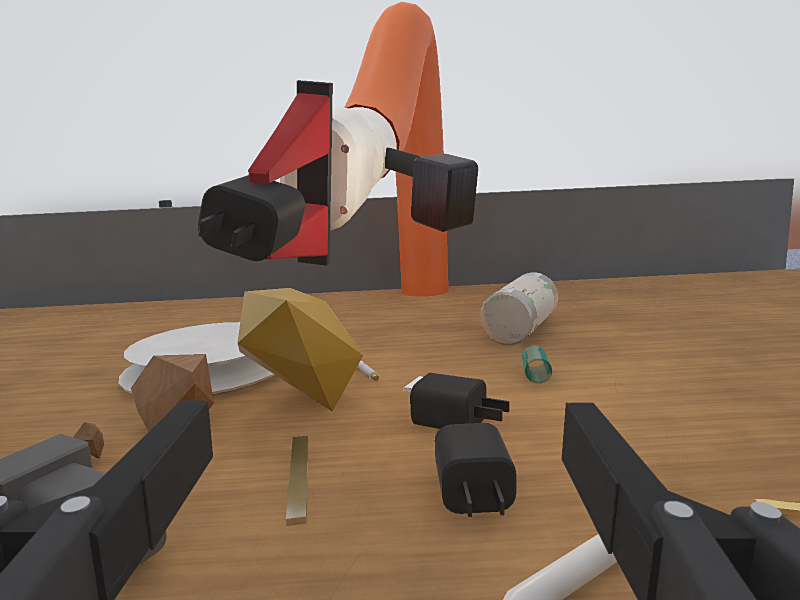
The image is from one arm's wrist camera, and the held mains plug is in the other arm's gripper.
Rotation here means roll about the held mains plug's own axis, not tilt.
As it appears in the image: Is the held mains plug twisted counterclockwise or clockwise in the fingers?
clockwise

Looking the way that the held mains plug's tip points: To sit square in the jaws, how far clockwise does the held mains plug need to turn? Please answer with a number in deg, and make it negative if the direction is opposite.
12

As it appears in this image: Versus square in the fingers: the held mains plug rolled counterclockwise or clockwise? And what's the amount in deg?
clockwise, 12°
